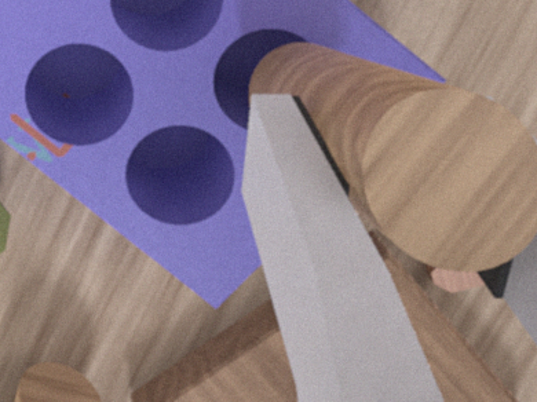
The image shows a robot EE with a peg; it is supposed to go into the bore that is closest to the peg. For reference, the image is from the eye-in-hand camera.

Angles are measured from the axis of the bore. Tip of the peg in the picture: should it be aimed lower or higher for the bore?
higher
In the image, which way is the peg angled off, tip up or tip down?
Tip down
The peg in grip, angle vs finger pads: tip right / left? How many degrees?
Right, 2°
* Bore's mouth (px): (269, 81)
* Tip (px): (305, 98)
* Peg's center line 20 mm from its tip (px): (350, 122)
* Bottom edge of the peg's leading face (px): (306, 154)
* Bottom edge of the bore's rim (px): (266, 133)
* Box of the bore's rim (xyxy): [213, 28, 326, 133]
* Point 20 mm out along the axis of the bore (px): (309, 136)
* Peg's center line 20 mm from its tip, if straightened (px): (353, 159)
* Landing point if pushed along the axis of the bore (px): (293, 83)
